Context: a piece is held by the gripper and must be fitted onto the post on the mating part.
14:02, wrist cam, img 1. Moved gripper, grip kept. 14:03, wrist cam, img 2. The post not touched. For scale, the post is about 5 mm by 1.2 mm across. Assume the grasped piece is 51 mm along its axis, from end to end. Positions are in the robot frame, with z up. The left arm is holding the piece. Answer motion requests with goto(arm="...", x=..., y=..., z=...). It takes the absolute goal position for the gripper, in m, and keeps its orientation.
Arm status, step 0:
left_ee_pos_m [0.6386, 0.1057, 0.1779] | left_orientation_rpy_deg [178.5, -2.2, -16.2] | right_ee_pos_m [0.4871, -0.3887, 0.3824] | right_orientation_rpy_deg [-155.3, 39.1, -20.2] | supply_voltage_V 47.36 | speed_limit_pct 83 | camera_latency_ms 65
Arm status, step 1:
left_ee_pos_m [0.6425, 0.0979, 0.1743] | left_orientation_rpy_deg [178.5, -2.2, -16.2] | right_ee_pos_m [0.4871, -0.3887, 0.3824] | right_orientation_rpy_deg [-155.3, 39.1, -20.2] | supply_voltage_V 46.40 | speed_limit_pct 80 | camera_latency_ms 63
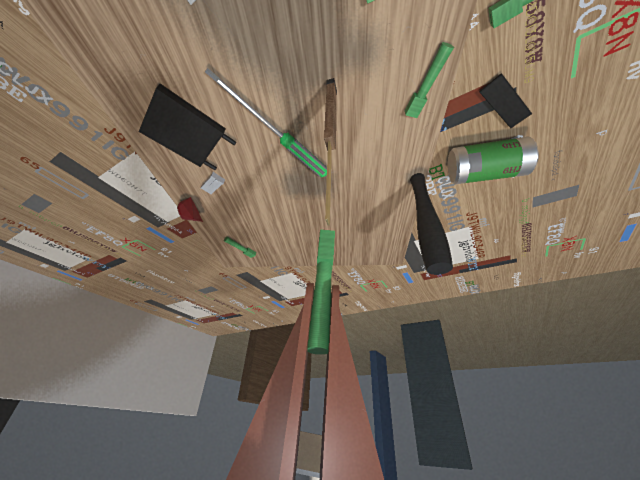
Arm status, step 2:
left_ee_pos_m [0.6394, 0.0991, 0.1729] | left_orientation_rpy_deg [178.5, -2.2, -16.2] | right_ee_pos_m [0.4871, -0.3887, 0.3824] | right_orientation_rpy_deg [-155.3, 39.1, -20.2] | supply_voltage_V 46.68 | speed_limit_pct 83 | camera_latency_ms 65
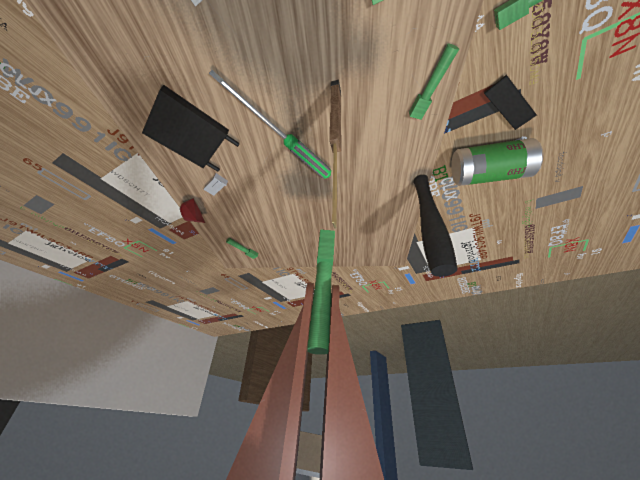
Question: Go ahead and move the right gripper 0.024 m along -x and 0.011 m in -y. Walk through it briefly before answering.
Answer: Now at [0.4871, -0.3887, 0.3824]
Move by [-0.0240, -0.0110, 0.0000]
x: 0.4871 - 0.0240 = 0.4631
y: -0.3887 - 0.0110 = -0.3997
z: 0.3824 + 0.0000 = 0.3824
Final answer: goto(arm="right", x=0.4631, y=-0.3997, z=0.3824)
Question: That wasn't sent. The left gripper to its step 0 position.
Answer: goto(arm="left", x=0.6386, y=0.1057, z=0.1779)
